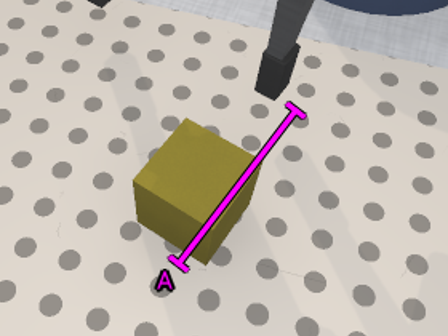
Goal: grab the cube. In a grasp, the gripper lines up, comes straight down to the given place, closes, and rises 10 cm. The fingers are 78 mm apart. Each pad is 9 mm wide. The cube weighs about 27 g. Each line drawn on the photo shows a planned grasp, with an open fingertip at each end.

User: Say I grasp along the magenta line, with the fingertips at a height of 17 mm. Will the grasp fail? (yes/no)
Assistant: no
